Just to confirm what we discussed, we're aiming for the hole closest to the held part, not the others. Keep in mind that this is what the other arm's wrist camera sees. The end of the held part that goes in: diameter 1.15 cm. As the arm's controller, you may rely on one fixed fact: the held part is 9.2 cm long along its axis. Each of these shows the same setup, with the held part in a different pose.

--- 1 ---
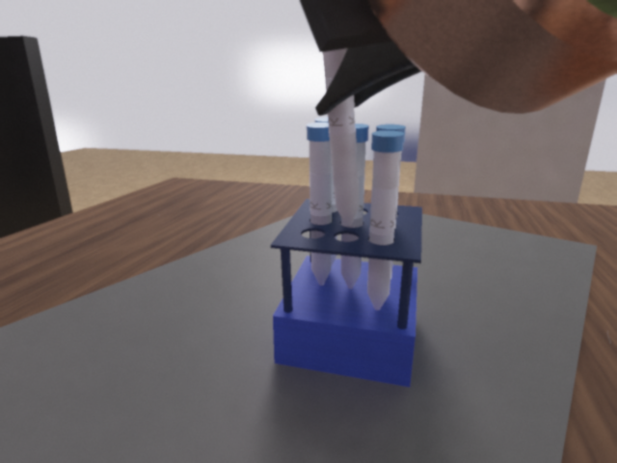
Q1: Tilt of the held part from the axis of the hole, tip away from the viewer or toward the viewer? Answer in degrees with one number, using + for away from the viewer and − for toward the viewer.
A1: 3.3
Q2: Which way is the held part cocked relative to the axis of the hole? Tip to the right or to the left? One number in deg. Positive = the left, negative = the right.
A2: -4.9
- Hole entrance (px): (346, 235)
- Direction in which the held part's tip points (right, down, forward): [0.11, 0.88, 0.46]
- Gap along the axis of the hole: 6.9 mm

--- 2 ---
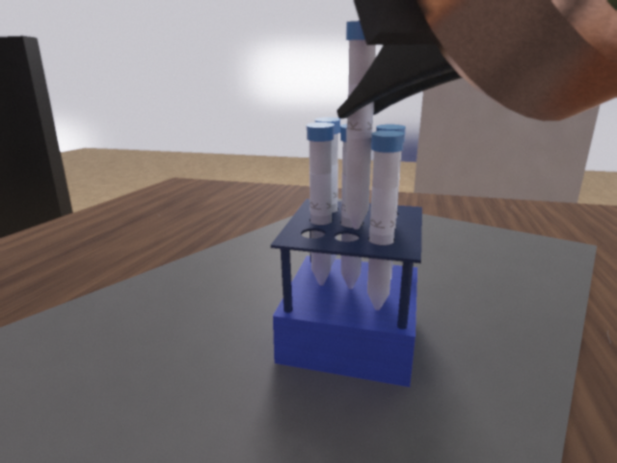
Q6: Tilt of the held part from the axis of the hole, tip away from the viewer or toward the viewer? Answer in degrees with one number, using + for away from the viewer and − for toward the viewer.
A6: 0.0
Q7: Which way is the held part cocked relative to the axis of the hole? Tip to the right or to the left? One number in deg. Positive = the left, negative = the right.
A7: 0.0
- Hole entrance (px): (346, 235)
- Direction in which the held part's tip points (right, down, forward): [0.02, 0.91, 0.41]
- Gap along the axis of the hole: 3.1 mm

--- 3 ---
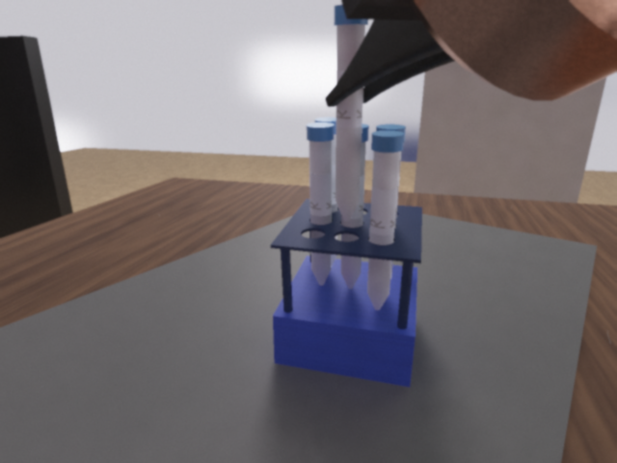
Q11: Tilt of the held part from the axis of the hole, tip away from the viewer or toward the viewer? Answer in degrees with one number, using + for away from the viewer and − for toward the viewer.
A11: 0.0
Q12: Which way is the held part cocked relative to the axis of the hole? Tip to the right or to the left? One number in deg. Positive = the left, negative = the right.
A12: 0.0
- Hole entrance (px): (346, 235)
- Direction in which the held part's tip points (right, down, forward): [0.02, 0.91, 0.41]
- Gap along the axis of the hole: 8.6 mm

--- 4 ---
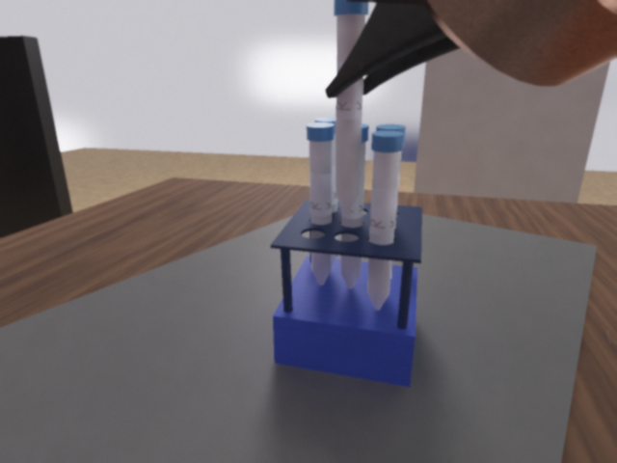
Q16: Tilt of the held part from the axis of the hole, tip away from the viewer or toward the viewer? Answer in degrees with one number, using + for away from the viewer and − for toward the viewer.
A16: 0.0
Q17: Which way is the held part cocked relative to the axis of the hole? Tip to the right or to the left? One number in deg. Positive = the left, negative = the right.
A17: 0.0
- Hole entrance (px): (346, 235)
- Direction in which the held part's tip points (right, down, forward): [0.02, 0.91, 0.41]
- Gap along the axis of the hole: 12.1 mm

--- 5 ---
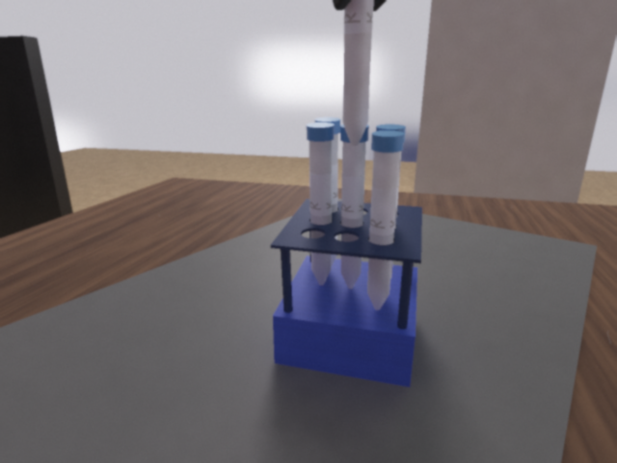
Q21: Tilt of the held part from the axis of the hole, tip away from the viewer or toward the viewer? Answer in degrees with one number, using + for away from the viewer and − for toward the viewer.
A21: -0.6
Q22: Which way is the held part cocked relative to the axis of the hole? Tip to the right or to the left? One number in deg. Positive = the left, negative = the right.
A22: 0.1
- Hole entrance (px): (346, 235)
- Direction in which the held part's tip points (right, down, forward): [0.02, 0.91, 0.40]
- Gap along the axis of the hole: 45.0 mm

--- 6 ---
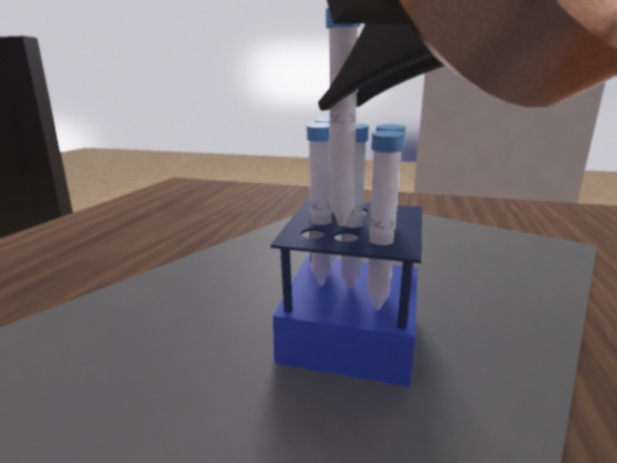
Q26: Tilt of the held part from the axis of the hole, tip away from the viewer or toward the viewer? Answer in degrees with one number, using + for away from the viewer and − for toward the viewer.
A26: 0.3
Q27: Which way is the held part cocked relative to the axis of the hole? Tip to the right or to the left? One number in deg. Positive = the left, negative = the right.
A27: -0.4
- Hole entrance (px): (346, 235)
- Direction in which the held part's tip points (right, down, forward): [0.03, 0.91, 0.42]
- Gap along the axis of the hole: 7.5 mm

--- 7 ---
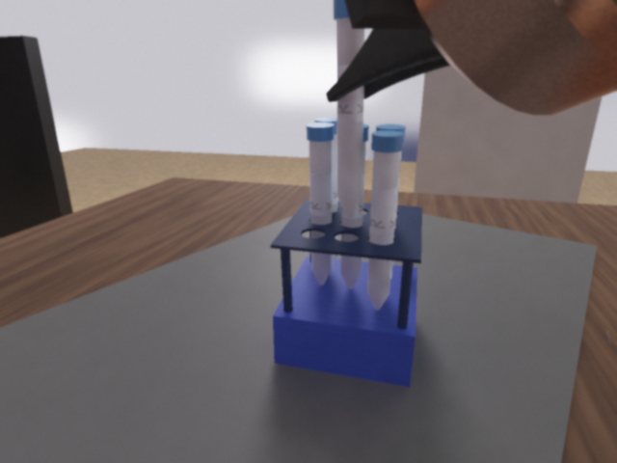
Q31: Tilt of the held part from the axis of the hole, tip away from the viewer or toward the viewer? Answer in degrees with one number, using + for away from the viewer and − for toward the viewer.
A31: -1.1
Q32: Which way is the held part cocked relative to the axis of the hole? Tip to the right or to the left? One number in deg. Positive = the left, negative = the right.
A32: -1.0
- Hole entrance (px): (346, 235)
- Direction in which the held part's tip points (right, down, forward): [0.04, 0.92, 0.39]
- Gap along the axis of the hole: 10.8 mm
